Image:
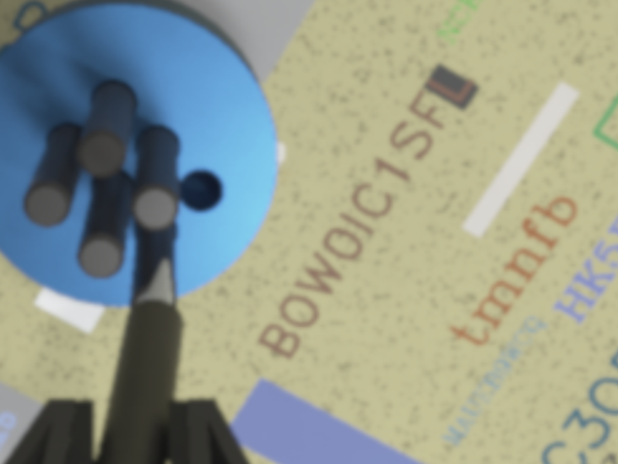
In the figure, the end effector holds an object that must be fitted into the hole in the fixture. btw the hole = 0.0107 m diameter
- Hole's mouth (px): (201, 190)
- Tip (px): (165, 262)
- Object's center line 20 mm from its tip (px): (153, 331)
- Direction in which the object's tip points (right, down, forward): [0.08, -0.39, 0.92]
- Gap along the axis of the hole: 59.1 mm
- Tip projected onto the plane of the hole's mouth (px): (166, 165)
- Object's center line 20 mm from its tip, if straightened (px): (164, 312)
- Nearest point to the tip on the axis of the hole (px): (211, 295)

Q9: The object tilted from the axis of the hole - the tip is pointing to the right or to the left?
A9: Right

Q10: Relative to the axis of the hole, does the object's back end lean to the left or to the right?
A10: Left

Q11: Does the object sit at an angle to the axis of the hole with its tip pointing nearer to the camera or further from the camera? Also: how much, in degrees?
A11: Nearer, 9°

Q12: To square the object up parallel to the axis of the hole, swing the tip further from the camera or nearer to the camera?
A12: Further

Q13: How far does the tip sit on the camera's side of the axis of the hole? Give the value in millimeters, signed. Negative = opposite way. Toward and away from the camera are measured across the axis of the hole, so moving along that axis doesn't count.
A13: 6.4
